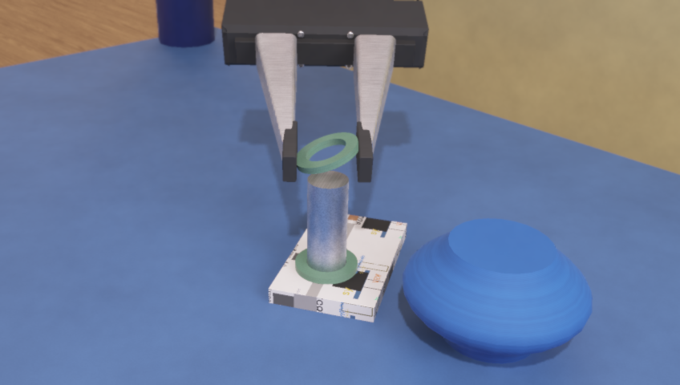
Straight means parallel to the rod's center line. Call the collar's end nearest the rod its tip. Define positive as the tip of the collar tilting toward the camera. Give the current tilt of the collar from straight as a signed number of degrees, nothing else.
-3

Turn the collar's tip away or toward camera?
toward

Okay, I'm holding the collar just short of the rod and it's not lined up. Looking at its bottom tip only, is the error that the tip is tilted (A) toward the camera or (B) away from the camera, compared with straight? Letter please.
B

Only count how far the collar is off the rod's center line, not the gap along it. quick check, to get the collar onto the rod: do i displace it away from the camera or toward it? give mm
toward the camera, 6 mm

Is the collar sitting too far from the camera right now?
Yes

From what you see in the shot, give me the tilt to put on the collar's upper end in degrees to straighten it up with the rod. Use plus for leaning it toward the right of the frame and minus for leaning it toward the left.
21°
